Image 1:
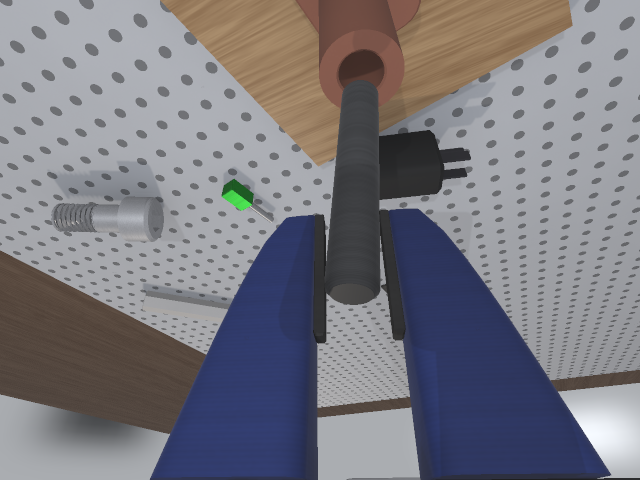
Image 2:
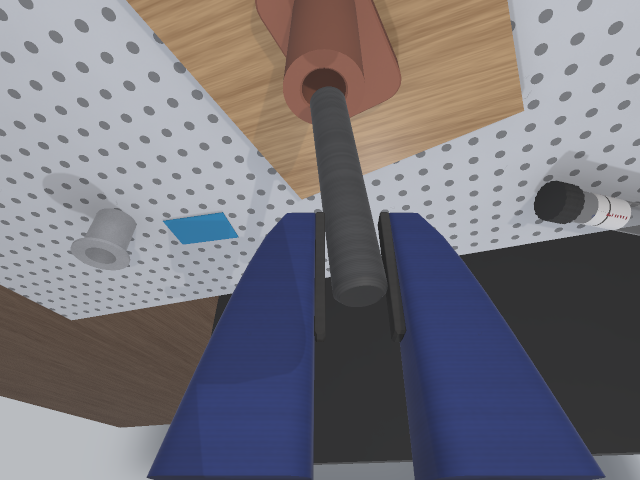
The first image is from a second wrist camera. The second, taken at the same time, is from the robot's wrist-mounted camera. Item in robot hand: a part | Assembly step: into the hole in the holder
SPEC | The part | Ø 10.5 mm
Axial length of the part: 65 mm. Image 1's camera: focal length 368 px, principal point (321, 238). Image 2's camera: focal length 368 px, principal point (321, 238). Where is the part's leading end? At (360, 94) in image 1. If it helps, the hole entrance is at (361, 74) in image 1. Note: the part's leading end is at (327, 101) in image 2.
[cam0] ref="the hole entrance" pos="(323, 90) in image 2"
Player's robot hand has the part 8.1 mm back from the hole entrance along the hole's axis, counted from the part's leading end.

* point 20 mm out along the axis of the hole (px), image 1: (367, 114)
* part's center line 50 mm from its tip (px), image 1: (354, 231)
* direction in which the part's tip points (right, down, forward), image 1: [0.09, -0.80, 0.60]
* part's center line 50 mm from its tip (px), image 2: (350, 234)
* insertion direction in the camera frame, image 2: [0.01, -0.79, 0.61]
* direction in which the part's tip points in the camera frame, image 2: [-0.09, -0.79, 0.61]
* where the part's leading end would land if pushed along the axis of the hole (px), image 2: (327, 86)
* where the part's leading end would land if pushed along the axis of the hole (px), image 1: (358, 79)
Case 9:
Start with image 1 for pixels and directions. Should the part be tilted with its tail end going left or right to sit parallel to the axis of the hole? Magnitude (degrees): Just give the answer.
right, 5.4°
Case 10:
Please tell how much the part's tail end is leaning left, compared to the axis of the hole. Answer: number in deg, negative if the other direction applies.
+5.4
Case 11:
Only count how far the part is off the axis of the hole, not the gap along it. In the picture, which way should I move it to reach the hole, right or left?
right
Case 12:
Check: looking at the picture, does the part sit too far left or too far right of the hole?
Too far left
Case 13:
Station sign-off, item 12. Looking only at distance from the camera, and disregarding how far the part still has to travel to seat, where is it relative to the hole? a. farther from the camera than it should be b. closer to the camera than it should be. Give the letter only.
a
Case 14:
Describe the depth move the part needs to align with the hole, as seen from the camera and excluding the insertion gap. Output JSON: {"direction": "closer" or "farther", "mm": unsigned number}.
{"direction": "closer", "mm": 1.5}
